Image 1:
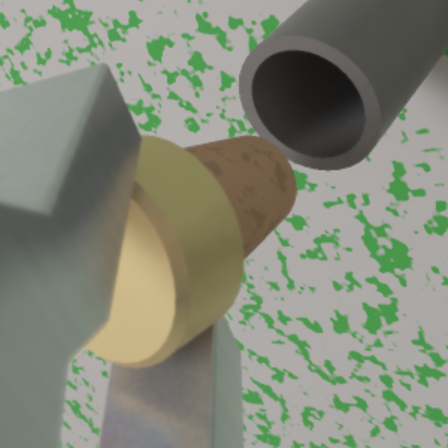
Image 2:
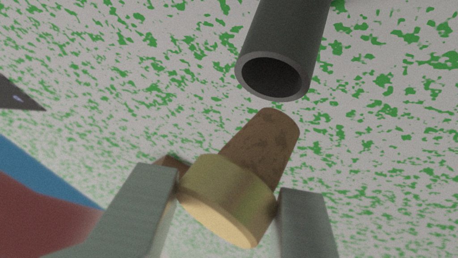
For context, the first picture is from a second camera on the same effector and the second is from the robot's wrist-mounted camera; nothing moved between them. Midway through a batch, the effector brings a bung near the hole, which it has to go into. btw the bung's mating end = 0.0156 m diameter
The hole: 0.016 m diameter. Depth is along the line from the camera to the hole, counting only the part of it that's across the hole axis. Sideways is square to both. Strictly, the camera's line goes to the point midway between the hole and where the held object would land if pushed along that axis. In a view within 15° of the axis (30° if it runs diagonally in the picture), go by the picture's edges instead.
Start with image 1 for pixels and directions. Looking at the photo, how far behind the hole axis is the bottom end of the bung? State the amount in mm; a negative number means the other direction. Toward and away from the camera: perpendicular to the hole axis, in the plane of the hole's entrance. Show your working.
Image 1: tip at (255, 180), hole at (306, 105)
Image 2: tip at (278, 124), hole at (271, 78)
Let g be the gap along the axis, d the offset away from image 1's camera, and s the offset to the right in image 1
s ≈ 1.5 mm
In image 1 it looks 11.2 mm out along the axis: 0.65 g + 0.76 d - 0.01 s = 11.2
In image 2 it looks 5.3 mm across the axis (right is positive): 0.72 d + 0.7 s = 5.3
Solving: g = 10.4 mm, d = 5.9 mm
=> 5.9

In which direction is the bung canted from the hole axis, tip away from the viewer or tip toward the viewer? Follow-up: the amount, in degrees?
11° away

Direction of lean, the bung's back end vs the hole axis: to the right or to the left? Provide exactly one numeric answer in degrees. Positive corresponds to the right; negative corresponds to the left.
-12
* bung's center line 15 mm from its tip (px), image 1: (183, 219)
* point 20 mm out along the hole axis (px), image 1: (228, 191)
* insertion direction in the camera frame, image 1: [0.58, -0.47, 0.66]
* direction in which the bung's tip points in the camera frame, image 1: [0.65, -0.21, 0.73]
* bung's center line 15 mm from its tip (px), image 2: (247, 170)
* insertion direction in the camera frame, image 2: [0.30, -0.83, 0.47]
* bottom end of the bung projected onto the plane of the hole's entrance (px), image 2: (288, 91)
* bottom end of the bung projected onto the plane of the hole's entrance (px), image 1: (292, 138)
